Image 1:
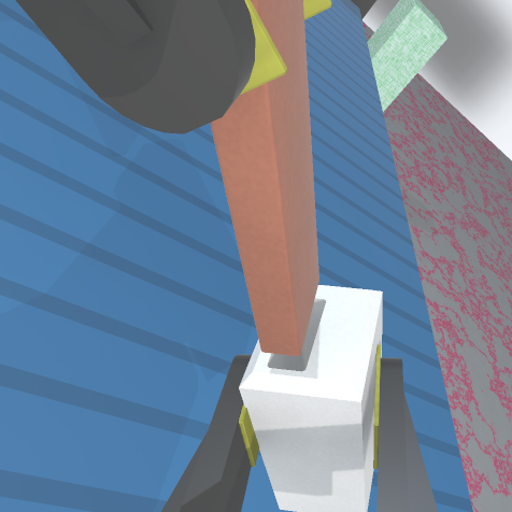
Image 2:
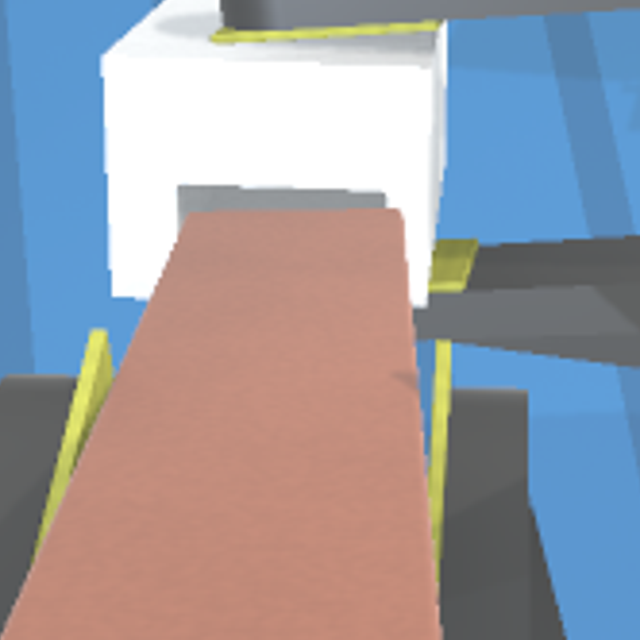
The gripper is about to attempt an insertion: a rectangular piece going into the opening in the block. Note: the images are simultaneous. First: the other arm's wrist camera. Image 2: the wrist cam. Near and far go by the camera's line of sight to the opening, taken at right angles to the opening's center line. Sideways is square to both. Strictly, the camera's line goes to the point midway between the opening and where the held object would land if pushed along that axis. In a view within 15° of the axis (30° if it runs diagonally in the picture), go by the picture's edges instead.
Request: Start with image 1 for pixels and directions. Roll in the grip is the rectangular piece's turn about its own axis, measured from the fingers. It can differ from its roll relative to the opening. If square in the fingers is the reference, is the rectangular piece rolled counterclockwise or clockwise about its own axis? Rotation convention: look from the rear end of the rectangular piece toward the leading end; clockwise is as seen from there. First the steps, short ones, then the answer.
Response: Across its leading end, its midline runs from [275, 312] to [308, 316]
Square in the fingers, that would run from [276, 311] to [308, 316]
So it's rolled about 2° counterclockwise
=> counterclockwise
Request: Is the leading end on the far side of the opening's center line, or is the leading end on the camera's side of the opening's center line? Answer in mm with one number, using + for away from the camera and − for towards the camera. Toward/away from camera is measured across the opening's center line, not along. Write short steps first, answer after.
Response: Image 1: leading end at [292, 314], opening at [298, 331]
Image 2: leading end at [296, 247], opening at [281, 226]
Let g be the gap along the axis, d the offset away from image 1's camera, and s the offset to the right in image 1
s ≈ -0.6 mm
In image 1 it looks 3.3 mm out along the axis: 0.68 g + 0.73 d = 3.3
In image 2 it looks 1.9 mm across the axis (right is positive): -0.73 d - 0.69 s = 1.9
Solving: g = 7.0 mm, d = -2.0 mm
=> -2.0
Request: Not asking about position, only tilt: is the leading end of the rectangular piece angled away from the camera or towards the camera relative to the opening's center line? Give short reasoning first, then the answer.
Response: If it were straight, the rectangular piece would be seen about 45° from end-on
It's seen about 40° from end-on
Its rear end leans 45 - 40 = 5° towards the camera, so its leading end points away from the camera
=> away
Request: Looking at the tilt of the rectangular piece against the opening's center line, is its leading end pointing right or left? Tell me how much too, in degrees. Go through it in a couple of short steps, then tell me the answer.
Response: Leading end at [292, 314]
30 mm back along its center line: [274, 175]
If it were straight, that would be at [266, 165]
The difference has a component of 6.2 px right
At about 7.34 px/mm, that's 6.2 / 7.34 = 0.8 mm
Its rear end leans asin(0.8 / 30) = 2° that way, so its leading end points left
=> left, 2°
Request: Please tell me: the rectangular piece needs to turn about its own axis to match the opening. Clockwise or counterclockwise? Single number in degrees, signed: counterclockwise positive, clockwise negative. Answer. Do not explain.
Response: -2
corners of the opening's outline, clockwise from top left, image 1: [292, 296], [326, 299], [305, 371], [266, 367]
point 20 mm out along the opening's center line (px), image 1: [285, 251]
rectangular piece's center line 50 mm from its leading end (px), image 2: [266, 437]
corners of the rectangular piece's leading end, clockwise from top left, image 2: [191, 215], [398, 212], [399, 278], [194, 282]
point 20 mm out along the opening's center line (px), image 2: [252, 294]
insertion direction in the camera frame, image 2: [-0.04, -0.33, 0.94]
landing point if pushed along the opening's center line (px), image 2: [305, 225]
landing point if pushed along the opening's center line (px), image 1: [296, 339]
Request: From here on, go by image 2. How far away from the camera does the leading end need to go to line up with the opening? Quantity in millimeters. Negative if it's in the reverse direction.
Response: 0.9
